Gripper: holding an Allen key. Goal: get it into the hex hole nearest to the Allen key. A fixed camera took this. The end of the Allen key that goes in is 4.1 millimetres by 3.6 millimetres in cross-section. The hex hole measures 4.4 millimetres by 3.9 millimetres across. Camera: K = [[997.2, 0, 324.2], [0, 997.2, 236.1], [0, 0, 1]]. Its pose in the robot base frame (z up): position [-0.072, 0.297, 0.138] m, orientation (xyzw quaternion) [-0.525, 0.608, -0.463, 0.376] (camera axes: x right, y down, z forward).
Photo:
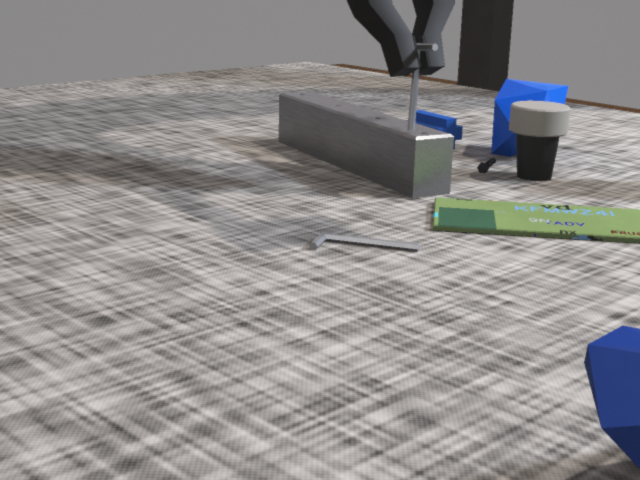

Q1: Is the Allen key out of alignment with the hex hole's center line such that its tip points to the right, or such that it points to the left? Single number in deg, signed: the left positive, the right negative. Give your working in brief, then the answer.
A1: Tip at (410, 130)
30 mm back along its center line: (415, 76)
If it were straight, that would be at (413, 76)
The difference has a component of 1.7 px to the right
At about 1.83 px/mm, that's 1.7 / 1.83 = 0.9 mm
Its upper end leans asin(0.9 / 30) = 2° that way, so its tip points to the left
Answer: +2
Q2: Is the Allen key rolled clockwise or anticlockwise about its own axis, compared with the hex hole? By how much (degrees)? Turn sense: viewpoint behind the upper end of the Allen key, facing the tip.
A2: Can't tell exactly from this view: somewhere between 40° clockwise and 22° anticlockwise. I'd look again from closer, or from another side.
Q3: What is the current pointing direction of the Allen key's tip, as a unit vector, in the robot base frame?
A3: [-0.13, 0.07, -0.99]
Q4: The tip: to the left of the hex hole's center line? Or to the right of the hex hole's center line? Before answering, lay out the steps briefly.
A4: Tip at (410, 130), hex hole at (423, 132)
Gap along the axis ≈ 1.3 mm
Pushed straight in, it lands at (410, 132)
Its miss has a component of 12.9 px to the left
Scale that way ≈ 1.8 px/mm
Offset = 12.9 / 1.8 = 7.2 mm
Answer: Left
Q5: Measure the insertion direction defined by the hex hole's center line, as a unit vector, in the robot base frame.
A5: [0.00, 0.00, -1.00]
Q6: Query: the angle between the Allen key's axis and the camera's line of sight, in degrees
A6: 88°
